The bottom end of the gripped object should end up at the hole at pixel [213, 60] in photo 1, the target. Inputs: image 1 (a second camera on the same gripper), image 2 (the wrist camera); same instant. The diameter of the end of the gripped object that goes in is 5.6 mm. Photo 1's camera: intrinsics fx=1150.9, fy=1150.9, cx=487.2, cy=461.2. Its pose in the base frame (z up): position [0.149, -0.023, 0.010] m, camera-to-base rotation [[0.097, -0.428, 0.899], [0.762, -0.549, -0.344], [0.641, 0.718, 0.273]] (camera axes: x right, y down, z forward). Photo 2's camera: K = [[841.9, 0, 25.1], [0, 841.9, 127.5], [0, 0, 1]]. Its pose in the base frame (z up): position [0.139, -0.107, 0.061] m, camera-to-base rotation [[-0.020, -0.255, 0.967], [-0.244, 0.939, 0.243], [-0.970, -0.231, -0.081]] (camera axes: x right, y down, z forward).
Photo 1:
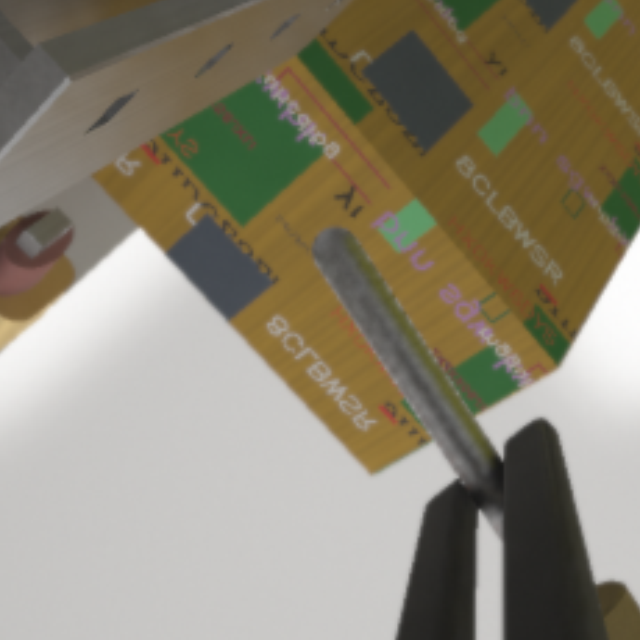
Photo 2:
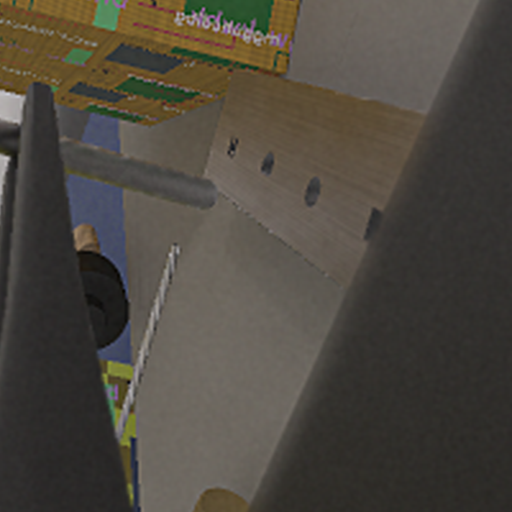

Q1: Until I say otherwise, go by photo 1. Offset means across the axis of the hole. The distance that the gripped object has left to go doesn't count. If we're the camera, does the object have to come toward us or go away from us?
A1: away from us
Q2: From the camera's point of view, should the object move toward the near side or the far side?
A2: Toward the far side.
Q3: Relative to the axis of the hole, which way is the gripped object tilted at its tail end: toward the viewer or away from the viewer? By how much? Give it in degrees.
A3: 8° toward
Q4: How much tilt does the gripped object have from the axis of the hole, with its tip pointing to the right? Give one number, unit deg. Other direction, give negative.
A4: 8
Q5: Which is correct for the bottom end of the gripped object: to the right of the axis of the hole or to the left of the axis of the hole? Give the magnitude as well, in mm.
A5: 3.5 mm left
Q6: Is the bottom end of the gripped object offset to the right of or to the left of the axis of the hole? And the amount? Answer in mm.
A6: 3.5 mm left
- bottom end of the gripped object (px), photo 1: (322, 230)
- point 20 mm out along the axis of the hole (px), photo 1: (326, 190)
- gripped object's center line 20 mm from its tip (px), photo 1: (419, 377)
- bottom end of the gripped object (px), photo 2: (215, 197)
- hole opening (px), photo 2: (312, 192)
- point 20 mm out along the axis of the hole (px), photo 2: (213, 168)
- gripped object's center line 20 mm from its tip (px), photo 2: (112, 168)
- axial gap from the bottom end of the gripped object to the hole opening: 22.9 mm
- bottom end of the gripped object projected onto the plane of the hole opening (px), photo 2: (339, 226)
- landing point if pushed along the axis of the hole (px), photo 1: (179, 68)
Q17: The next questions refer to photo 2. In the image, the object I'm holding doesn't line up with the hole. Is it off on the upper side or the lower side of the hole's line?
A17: lower
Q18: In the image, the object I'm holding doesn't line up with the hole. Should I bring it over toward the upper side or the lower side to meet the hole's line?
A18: upper
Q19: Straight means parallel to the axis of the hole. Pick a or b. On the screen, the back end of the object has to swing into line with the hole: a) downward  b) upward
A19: a
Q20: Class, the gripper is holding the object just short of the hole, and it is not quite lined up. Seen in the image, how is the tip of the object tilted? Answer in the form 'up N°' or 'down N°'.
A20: down 2°
